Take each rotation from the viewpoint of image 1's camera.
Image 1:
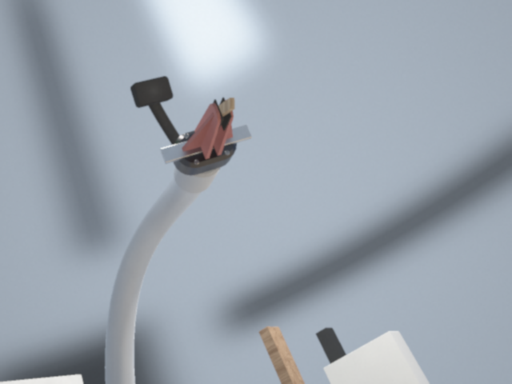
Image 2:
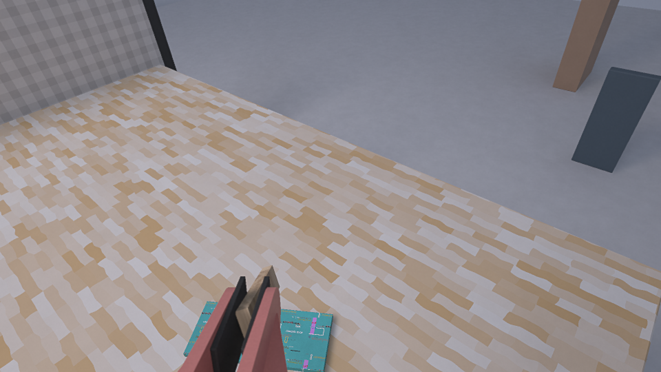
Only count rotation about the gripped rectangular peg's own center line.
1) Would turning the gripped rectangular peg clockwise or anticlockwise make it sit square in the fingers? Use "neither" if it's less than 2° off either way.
Anticlockwise

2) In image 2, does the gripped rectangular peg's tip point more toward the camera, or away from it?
Away
